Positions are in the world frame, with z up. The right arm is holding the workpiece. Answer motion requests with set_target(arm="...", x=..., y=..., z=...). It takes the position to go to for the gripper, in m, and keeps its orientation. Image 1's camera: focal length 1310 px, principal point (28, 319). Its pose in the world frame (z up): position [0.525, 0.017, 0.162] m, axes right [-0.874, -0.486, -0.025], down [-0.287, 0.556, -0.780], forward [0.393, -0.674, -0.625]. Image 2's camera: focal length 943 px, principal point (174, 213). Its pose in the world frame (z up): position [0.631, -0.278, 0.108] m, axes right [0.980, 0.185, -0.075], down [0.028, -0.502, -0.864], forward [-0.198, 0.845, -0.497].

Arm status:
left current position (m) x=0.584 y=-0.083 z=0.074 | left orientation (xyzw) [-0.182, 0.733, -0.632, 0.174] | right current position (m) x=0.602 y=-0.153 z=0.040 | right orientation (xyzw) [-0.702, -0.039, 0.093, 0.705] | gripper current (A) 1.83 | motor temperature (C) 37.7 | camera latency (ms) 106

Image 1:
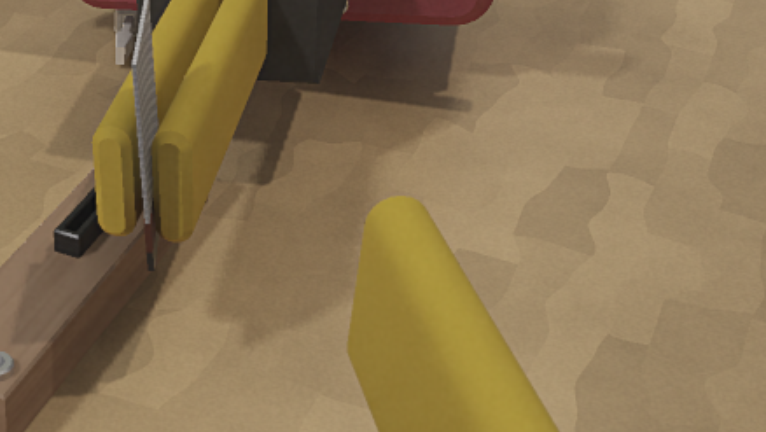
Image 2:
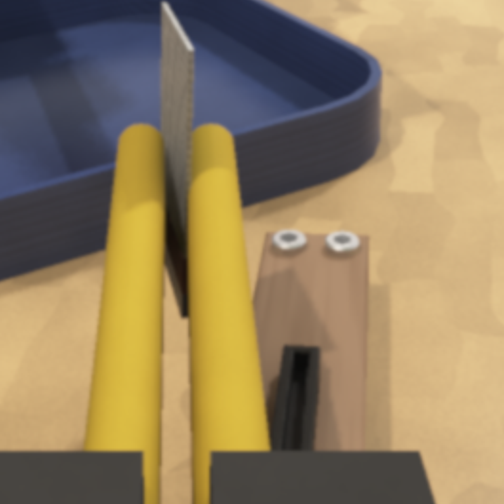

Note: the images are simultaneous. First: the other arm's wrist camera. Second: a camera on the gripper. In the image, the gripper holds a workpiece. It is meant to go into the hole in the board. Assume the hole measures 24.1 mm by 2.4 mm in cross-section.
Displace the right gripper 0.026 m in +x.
set_target(arm="right", x=0.628, y=-0.153, z=0.040)
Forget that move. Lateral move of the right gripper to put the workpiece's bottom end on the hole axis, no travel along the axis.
set_target(arm="right", x=0.622, y=-0.170, z=0.040)
